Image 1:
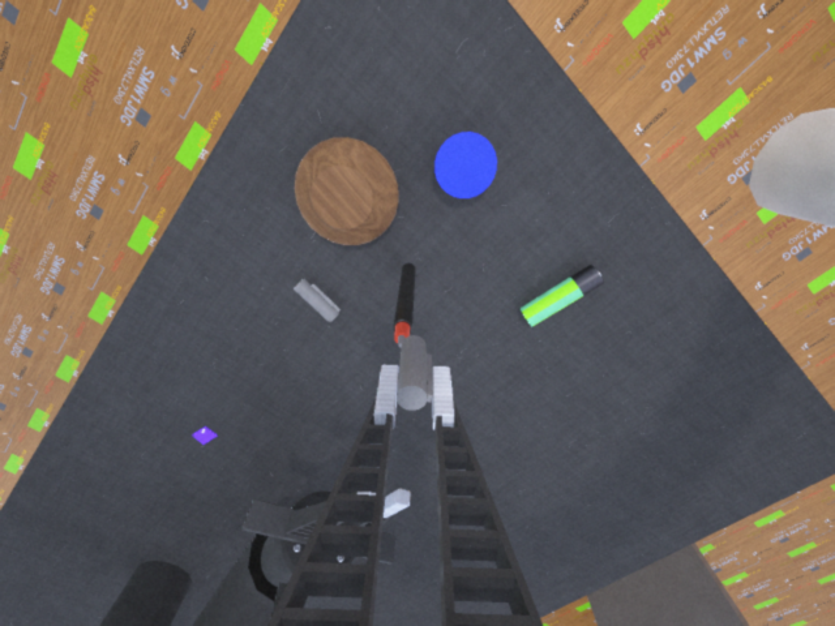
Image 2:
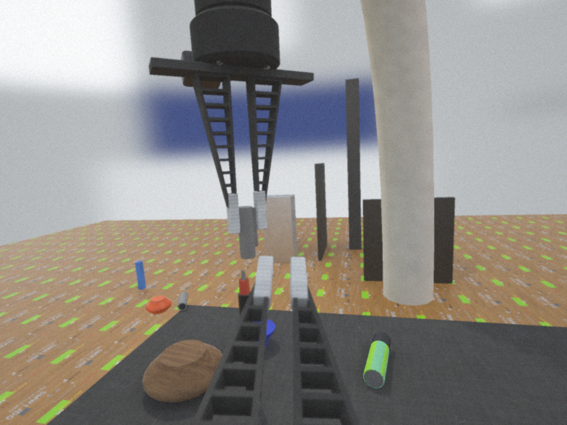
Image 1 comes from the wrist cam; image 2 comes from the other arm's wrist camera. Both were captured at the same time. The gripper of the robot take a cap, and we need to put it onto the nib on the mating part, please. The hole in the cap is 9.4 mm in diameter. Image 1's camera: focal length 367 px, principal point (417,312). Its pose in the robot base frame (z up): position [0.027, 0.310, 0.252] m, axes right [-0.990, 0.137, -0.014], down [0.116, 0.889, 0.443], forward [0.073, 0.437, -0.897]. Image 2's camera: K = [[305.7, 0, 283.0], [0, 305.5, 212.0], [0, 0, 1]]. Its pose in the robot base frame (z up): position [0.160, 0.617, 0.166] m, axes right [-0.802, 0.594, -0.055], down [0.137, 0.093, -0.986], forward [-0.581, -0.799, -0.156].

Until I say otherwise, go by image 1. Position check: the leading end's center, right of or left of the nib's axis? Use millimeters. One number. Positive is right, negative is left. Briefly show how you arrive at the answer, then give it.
Leading end at (413,345), nib at (400,345)
Gap along the axis ≈ 8.5 mm
Pushed straight on, it lands at (414,337)
Its miss has a component of 12.7 px right
Scale that way ≈ 1.9 px/mm
Offset = 12.7 / 1.9 = 6.7 mm
Final answer: 6.7
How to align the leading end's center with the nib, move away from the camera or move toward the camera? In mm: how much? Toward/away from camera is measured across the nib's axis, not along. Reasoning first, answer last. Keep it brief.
Image 1: leading end at (413,345), nib at (400,345)
Image 2: leading end at (248,256), nib at (243,270)
Let g be the gap along the axis, d the offset away from image 1's camera, and s the offset to the right in image 1
s ≈ 6.7 mm
In image 1 it looks -0.4 mm out along the axis: 0.52 g + 0.85 d - 0.03 s = -0.4
In image 2 it looks 10.3 mm out along the axis: 0.95 g - 0.32 d + 0.09 s = 10.3
Solving: g = 8.4 mm, d = -5.4 mm
Final answer: Away, 5.4 mm
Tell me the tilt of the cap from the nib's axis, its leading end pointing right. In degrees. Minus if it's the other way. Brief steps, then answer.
Leading end at (413,345)
30 mm back along its center line: (412,381)
If it were straight, that would be at (412,382)
The difference has a component of 0.2 px right
At about 2.32 px/mm, that's 0.2 / 2.32 = 0.1 mm
Its rear end leans asin(0.1 / 30) = 0° that way
Final answer: 0
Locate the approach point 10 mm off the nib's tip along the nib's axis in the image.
(399,355)
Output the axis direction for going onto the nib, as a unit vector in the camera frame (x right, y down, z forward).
[0.01, -0.44, 0.90]
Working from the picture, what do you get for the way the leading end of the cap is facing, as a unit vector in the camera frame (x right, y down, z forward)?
[0.01, -0.44, 0.90]
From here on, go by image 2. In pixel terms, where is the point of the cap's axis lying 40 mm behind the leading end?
(244,208)
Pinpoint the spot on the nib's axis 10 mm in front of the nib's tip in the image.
(242,258)
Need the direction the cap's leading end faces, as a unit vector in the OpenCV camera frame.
[0.06, 0.99, 0.15]
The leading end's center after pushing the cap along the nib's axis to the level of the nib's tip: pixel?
(249,266)
